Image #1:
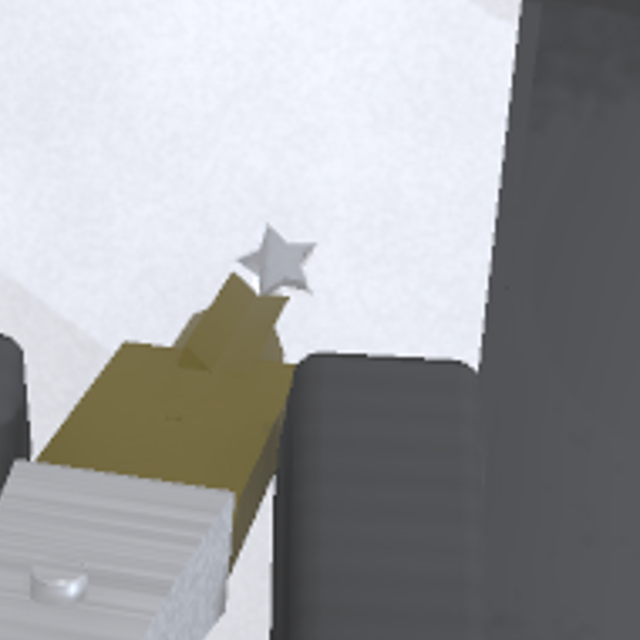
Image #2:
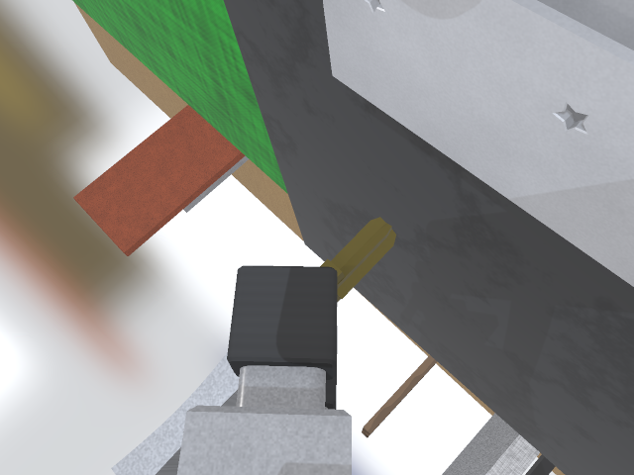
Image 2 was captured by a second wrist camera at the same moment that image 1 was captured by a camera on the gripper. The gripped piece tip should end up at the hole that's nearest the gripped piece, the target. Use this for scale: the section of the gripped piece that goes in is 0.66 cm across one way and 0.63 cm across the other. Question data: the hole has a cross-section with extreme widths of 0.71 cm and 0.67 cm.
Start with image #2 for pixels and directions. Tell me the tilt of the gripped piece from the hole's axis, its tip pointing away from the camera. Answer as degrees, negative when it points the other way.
-5
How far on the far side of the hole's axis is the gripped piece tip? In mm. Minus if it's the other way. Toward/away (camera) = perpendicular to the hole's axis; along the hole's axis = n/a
2
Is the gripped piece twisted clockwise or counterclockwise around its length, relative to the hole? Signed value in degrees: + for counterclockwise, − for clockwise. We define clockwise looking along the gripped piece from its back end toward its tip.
0
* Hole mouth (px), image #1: (276, 265)
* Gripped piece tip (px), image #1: (250, 311)
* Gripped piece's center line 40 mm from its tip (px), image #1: (88, 590)
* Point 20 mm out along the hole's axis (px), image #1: (255, 344)
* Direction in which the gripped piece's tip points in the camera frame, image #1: [0.20, -0.25, 0.95]
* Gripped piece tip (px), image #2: (386, 225)
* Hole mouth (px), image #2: (571, 119)
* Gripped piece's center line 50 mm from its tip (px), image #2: (193, 425)
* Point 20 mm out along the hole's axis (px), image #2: (508, 184)
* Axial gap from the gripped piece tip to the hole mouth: 42 mm
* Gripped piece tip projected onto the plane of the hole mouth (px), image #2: (526, 89)
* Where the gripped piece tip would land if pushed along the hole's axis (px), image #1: (296, 150)
